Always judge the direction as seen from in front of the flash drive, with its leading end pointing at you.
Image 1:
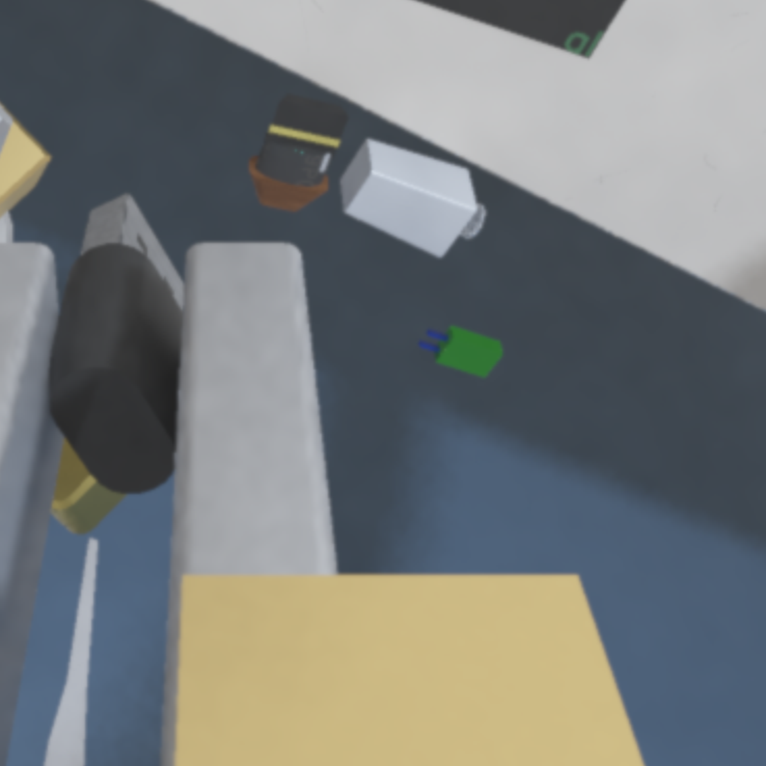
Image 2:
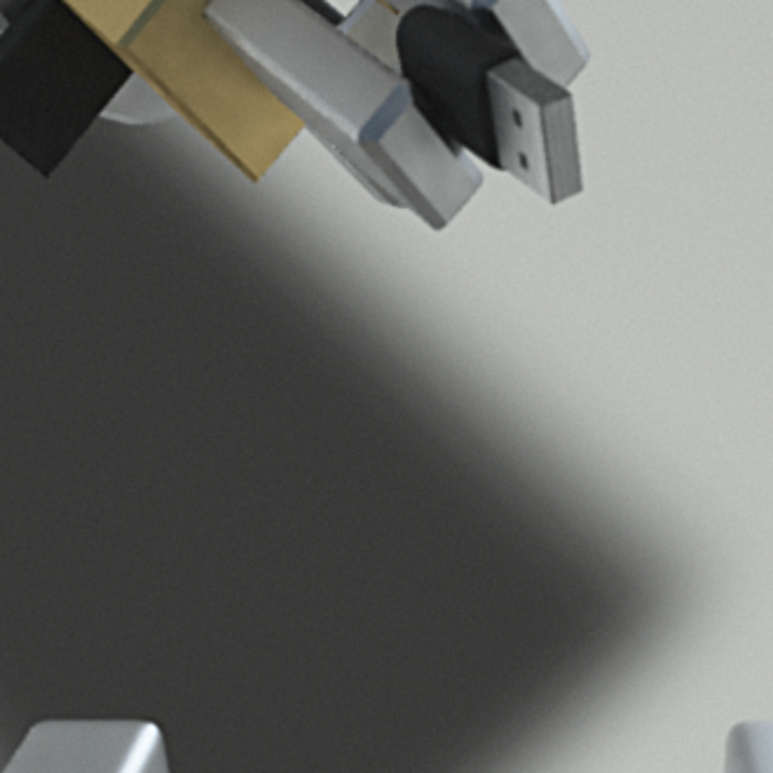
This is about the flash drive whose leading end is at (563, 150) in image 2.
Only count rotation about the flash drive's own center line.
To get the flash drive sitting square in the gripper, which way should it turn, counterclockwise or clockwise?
Counterclockwise
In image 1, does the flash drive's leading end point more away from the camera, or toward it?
Away
